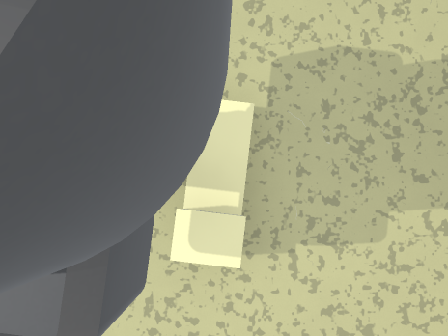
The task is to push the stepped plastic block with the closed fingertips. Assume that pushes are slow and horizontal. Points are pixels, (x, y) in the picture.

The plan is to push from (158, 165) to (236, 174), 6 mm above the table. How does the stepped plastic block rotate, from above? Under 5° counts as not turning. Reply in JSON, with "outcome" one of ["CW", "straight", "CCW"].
{"outcome": "CW"}
